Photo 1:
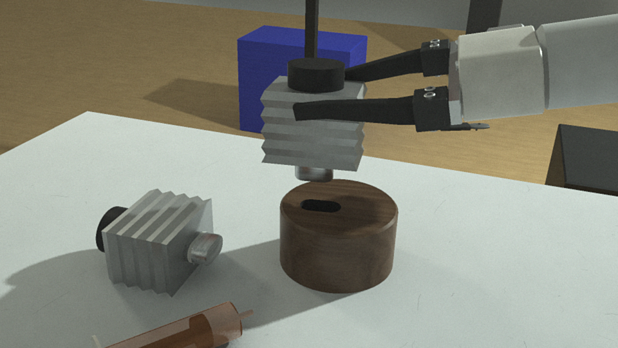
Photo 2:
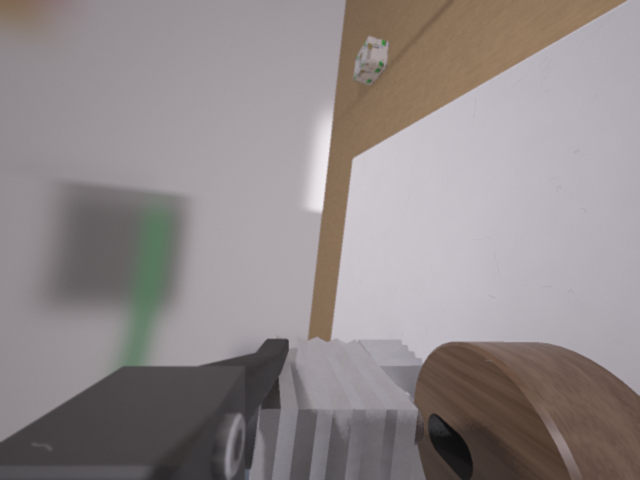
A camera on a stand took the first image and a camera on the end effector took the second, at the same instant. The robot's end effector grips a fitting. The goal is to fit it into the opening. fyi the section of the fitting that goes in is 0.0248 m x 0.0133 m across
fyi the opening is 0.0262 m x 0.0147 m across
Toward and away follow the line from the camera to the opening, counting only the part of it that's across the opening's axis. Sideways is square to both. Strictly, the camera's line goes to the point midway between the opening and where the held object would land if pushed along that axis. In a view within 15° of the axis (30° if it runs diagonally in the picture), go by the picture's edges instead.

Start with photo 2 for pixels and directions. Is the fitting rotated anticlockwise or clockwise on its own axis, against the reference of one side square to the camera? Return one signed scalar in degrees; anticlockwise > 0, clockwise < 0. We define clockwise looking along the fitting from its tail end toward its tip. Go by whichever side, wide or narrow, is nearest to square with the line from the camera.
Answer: -31
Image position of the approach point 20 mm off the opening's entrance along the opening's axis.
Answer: (401, 447)
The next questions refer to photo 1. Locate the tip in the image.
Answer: (314, 177)
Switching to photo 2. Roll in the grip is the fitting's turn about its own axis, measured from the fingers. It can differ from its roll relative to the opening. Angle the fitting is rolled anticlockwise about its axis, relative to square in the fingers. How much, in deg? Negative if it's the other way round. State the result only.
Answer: 0
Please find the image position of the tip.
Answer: (407, 412)
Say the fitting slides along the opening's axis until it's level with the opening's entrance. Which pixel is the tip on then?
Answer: (439, 410)
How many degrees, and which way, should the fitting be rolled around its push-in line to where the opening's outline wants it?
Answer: 3° counterclockwise.
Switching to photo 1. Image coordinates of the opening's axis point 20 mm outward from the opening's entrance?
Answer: (321, 177)
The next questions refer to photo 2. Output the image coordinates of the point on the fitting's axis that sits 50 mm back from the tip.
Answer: (283, 412)
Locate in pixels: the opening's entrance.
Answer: (447, 443)
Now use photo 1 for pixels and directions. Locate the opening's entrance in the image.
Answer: (320, 205)
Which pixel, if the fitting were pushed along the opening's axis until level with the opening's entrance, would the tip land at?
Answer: (313, 197)
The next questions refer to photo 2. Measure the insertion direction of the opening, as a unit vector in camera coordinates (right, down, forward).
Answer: [0.97, 0.09, 0.22]
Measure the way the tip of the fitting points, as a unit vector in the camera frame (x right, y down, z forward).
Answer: [0.97, 0.13, 0.20]
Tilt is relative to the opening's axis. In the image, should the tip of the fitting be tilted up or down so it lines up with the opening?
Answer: up
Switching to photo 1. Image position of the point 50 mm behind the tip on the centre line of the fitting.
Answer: (315, 101)
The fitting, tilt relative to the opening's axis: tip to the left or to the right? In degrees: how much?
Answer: Right, 1°
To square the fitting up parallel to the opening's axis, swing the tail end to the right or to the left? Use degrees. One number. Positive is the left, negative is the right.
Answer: -1
